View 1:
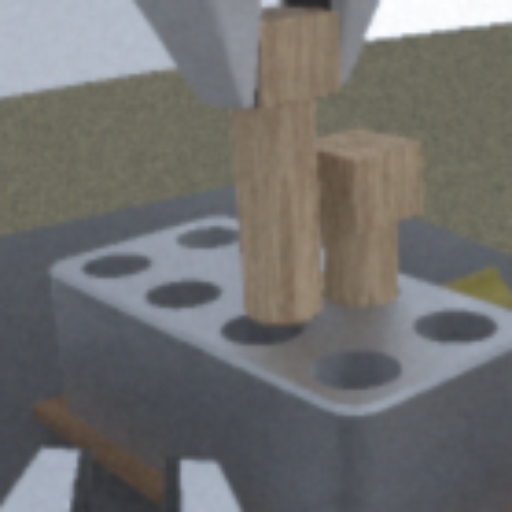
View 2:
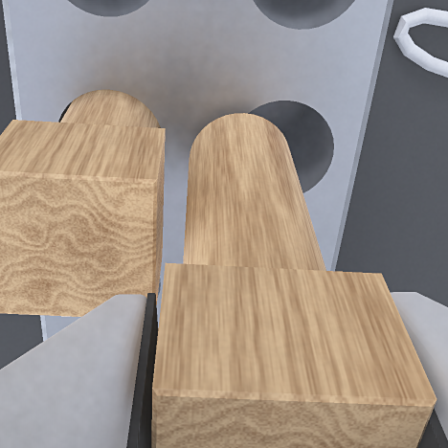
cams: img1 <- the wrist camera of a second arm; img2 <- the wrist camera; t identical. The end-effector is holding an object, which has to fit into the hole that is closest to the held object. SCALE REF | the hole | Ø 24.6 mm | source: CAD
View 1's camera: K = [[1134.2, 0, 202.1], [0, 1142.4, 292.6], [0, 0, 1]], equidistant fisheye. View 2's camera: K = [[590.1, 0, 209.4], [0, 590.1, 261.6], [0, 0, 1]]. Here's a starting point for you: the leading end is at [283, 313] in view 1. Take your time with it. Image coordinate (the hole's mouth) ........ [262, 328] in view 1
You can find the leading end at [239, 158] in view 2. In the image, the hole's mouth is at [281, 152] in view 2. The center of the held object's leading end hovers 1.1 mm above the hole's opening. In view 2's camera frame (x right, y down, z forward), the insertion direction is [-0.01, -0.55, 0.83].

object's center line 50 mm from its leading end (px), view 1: [274, 147]
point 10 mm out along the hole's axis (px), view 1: [260, 296]
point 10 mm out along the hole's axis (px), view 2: [285, 170]
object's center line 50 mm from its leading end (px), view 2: [254, 284]
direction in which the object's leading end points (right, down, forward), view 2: [-0.01, -0.55, 0.83]
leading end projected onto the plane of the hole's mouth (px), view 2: [239, 157]
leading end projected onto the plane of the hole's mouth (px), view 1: [283, 317]
